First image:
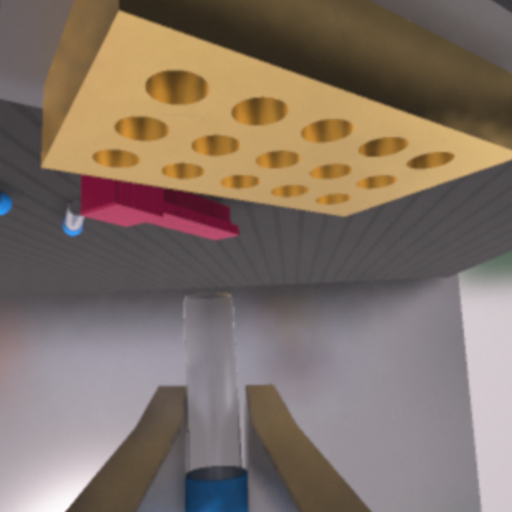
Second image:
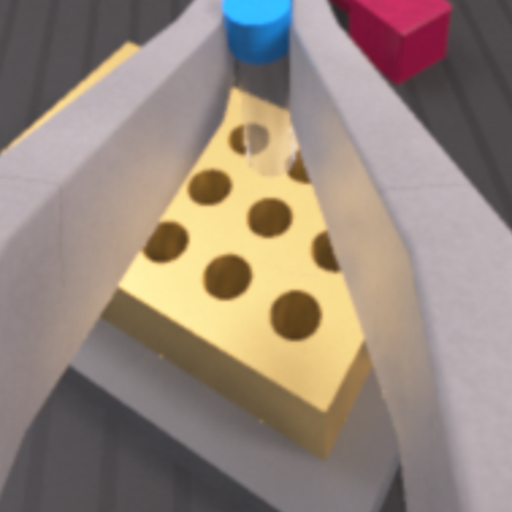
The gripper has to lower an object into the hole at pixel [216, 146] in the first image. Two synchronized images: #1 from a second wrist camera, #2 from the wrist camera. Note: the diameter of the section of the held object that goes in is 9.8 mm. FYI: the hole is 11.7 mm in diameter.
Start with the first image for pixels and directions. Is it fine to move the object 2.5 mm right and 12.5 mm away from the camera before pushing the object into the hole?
Yes. It's already straight, so go ahead.
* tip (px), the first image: [207, 295]
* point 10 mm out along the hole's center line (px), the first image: [216, 186]
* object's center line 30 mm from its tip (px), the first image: [215, 455]
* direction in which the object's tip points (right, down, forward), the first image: [-0.05, -0.98, 0.17]
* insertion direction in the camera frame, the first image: [-0.03, -0.99, 0.14]
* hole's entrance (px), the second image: [269, 217]
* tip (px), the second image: [271, 158]
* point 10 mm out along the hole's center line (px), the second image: [268, 191]
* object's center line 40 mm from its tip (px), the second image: [257, 12]
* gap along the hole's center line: 36.8 mm
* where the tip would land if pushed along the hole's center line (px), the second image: [277, 263]
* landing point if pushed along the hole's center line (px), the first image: [204, 120]
